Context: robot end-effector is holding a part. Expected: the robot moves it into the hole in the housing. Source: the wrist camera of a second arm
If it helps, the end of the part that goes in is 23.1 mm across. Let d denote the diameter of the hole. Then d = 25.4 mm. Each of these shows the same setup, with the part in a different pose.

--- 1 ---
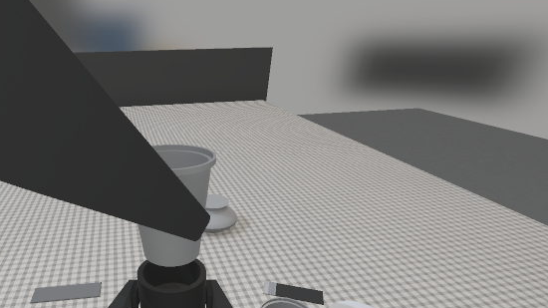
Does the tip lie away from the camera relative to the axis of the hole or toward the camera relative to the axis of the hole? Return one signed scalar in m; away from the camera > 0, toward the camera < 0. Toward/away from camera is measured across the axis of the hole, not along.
-0.001
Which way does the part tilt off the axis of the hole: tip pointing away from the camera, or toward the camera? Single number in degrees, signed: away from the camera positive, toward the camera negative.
0
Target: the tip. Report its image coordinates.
(171, 251)
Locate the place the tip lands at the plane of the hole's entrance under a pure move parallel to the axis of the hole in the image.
(172, 272)
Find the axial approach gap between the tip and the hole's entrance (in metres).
0.011 m

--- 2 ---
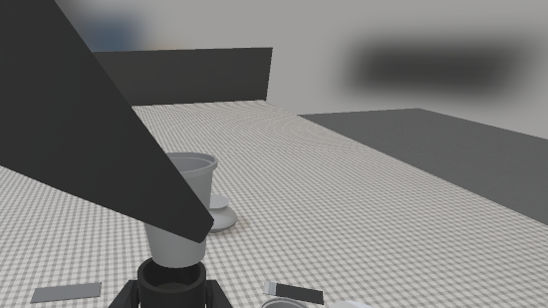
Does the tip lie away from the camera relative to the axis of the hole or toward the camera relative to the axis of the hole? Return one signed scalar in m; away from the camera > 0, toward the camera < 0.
+0.003
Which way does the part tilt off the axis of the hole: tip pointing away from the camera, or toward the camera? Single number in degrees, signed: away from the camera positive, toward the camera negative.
-3
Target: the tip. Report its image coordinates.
(178, 253)
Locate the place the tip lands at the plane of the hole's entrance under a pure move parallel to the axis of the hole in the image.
(178, 267)
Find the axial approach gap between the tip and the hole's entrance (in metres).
0.007 m

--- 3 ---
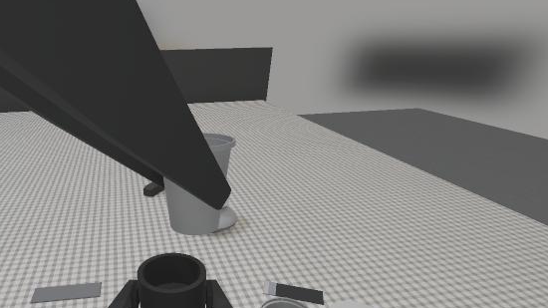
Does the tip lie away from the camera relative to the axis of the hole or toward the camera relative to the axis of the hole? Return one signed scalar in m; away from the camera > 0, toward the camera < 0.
+0.023
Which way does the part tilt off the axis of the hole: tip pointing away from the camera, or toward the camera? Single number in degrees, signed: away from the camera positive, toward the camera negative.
-2
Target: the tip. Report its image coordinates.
(194, 224)
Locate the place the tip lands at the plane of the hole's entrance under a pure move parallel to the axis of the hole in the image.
(194, 243)
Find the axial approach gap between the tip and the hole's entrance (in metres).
0.011 m

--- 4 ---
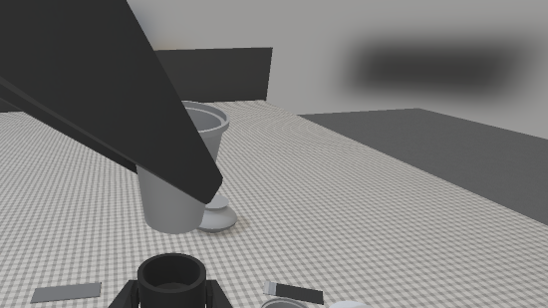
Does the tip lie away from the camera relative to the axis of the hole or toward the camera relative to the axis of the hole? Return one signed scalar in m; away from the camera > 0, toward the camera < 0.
+0.001
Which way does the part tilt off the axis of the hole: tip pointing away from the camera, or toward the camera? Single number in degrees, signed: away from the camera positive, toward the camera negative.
+8
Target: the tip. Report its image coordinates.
(173, 216)
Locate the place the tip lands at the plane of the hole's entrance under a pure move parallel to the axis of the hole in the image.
(175, 269)
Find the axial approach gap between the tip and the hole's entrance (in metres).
0.025 m

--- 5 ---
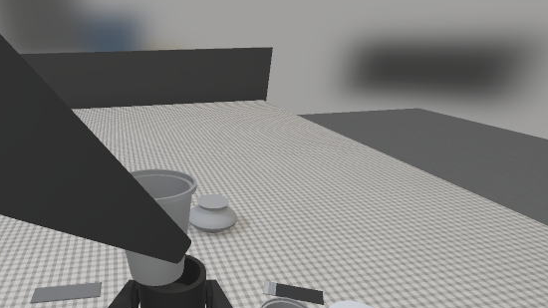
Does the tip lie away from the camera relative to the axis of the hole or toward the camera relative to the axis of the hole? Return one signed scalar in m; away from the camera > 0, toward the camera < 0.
+0.001
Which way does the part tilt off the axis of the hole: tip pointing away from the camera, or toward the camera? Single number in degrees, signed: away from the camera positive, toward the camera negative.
0
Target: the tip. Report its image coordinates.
(157, 269)
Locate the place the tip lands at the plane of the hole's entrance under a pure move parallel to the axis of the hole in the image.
(157, 269)
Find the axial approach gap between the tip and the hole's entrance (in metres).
0.000 m

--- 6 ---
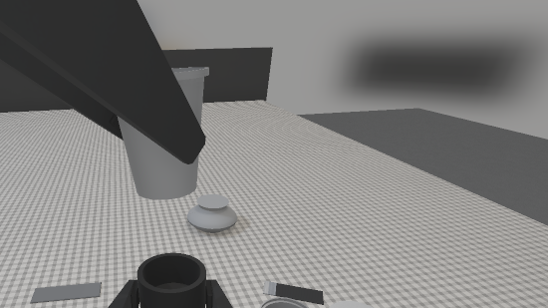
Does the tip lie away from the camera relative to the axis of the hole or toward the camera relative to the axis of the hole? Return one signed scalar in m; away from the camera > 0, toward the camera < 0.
+0.002
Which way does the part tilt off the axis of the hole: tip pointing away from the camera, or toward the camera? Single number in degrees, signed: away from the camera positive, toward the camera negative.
0
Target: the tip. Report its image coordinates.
(166, 188)
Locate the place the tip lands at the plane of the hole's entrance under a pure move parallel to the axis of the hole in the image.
(169, 267)
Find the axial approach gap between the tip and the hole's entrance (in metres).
0.037 m

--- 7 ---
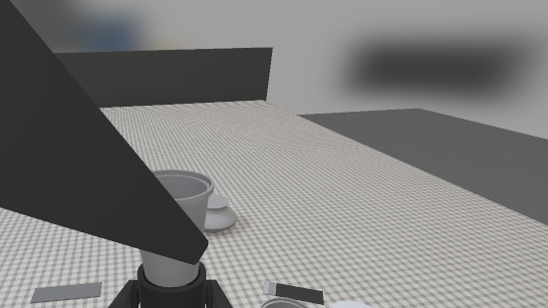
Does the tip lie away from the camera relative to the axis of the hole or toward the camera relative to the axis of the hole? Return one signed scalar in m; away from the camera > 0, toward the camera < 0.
0.000
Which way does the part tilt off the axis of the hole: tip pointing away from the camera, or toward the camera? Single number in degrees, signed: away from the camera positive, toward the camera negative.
0
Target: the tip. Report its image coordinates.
(171, 270)
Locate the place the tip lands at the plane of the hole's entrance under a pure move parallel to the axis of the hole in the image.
(171, 271)
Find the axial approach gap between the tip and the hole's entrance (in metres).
0.000 m

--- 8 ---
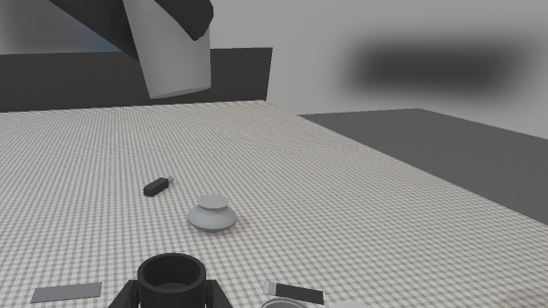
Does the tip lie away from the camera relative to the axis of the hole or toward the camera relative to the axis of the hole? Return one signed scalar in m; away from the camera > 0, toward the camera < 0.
+0.018
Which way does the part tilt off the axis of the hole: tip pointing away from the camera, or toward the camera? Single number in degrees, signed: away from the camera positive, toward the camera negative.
-9
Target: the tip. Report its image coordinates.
(180, 92)
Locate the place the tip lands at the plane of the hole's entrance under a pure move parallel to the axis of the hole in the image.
(182, 249)
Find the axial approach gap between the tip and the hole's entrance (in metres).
0.069 m
